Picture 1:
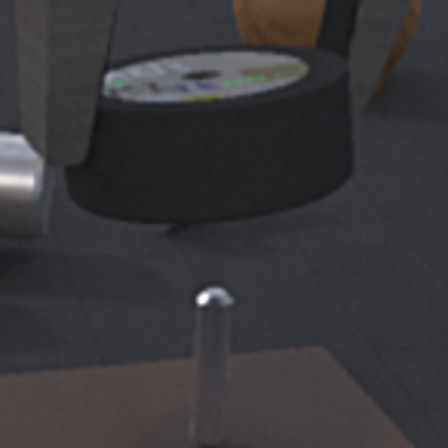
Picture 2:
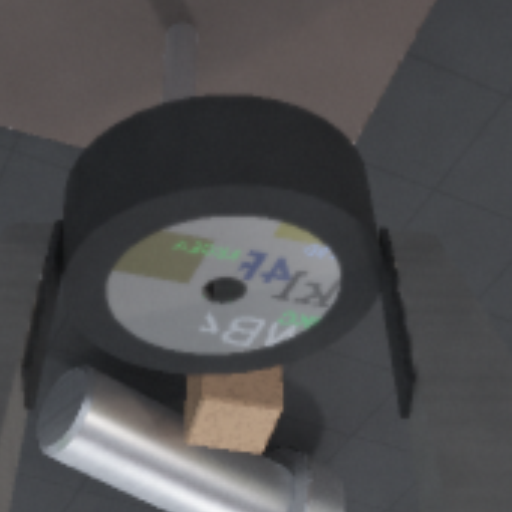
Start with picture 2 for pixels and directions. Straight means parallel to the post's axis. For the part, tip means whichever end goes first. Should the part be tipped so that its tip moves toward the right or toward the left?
Its tip should move toward the right.

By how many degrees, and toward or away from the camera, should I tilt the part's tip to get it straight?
7 degrees, away from the camera.

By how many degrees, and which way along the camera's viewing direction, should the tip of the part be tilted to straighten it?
7° away from the camera

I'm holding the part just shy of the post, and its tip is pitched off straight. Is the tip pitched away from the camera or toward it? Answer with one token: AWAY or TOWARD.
TOWARD

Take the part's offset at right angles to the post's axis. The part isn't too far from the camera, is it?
No, it isn't.

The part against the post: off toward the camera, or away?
toward the camera

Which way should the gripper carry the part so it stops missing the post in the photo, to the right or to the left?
It should carry it to the left.

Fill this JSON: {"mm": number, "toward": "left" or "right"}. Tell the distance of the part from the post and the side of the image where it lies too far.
{"mm": 6.0, "toward": "right"}

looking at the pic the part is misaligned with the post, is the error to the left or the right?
to the right
